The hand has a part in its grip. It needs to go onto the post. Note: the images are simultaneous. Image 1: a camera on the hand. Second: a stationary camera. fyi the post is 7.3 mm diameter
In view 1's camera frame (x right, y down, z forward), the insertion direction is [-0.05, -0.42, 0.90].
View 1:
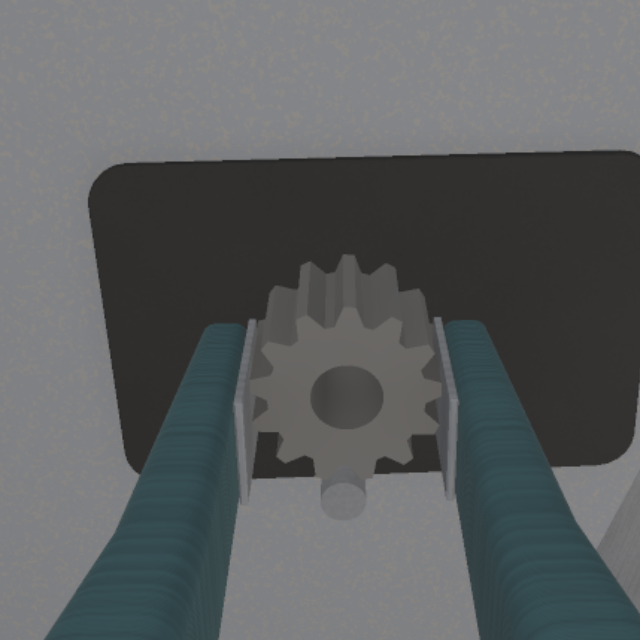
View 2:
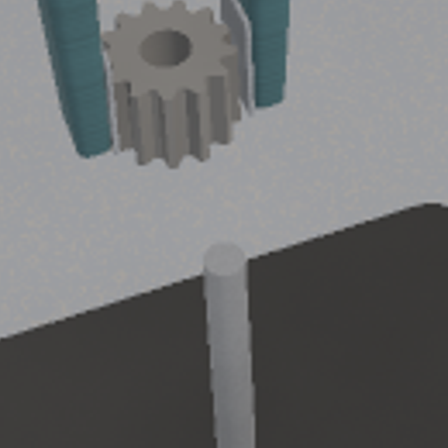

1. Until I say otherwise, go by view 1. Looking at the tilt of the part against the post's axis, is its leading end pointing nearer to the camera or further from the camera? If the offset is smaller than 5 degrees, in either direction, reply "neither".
neither
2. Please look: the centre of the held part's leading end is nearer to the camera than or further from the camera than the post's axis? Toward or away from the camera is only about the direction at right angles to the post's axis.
Nearer
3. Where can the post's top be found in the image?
[343, 502]
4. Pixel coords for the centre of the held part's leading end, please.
[346, 337]
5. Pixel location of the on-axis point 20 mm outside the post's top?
[344, 585]
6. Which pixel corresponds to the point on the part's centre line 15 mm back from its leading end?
[346, 388]
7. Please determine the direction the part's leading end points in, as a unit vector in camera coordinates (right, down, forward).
[-0.05, -0.42, 0.90]
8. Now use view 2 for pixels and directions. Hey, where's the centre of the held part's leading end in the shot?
[171, 116]
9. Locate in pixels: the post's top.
[224, 258]
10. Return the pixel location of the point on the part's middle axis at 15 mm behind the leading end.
[166, 57]
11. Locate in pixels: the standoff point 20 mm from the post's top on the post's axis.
[219, 180]
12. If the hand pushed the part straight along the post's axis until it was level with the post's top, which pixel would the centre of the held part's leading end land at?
[172, 131]
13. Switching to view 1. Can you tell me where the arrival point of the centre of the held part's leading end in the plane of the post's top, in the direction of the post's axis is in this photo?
[345, 325]
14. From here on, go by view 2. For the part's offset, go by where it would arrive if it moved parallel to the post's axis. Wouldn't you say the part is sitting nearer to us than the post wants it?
No
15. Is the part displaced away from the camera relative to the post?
Yes
